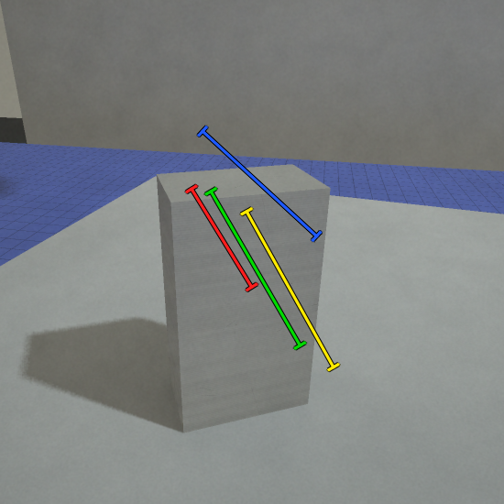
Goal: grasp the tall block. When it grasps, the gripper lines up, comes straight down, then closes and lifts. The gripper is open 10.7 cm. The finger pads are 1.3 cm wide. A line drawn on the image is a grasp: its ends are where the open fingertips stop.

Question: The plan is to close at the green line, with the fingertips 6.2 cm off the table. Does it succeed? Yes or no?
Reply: Yes
